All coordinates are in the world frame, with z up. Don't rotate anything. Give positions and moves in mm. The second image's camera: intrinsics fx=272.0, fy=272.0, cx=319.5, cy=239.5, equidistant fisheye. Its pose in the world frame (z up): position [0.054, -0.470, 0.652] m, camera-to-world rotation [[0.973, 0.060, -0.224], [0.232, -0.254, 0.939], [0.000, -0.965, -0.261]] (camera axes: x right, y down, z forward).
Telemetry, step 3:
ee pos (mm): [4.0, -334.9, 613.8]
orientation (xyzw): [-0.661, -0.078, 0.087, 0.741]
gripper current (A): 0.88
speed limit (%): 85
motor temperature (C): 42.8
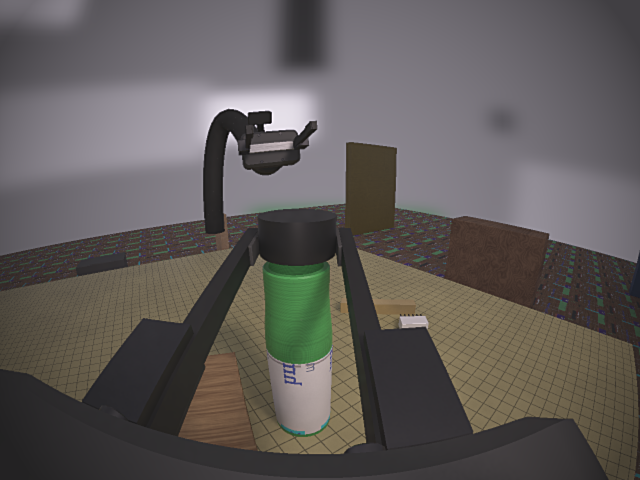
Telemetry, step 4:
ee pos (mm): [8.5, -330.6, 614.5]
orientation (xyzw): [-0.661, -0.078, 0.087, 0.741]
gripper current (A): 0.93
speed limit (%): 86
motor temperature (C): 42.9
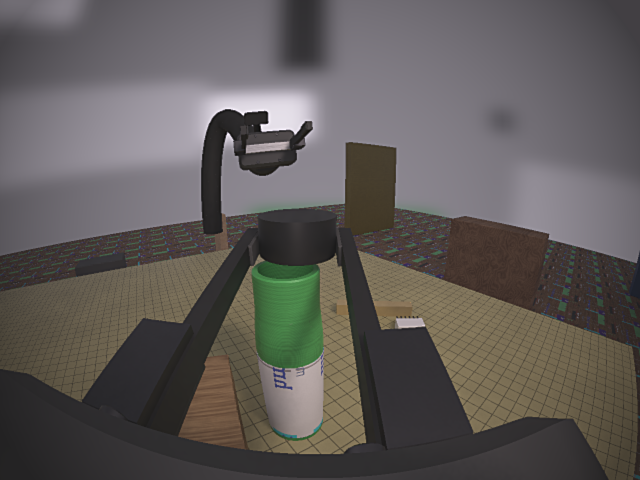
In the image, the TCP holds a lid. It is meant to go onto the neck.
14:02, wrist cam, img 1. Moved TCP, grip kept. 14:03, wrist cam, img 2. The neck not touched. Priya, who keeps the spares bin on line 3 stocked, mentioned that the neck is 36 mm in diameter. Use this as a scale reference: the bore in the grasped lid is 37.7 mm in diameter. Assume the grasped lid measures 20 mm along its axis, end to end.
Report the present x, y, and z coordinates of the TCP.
[8.5, -330.6, 614.5]

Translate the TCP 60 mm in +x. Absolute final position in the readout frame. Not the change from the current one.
[68.5, -330.6, 614.5]

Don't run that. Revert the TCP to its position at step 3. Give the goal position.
[4.0, -334.9, 613.8]
